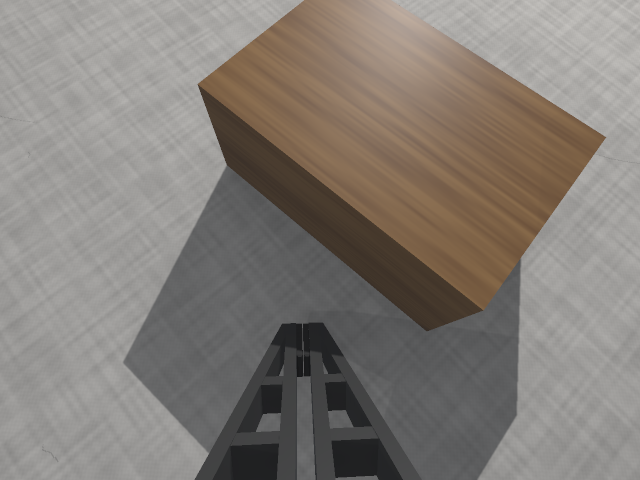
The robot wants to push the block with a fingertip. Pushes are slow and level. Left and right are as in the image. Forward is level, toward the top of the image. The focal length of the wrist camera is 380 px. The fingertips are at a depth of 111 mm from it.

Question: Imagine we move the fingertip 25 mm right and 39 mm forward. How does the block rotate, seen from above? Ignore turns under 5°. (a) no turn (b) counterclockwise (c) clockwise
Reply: b

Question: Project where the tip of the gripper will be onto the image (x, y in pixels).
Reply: [380, 210]

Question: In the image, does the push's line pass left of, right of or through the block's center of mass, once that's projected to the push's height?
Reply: Right of it
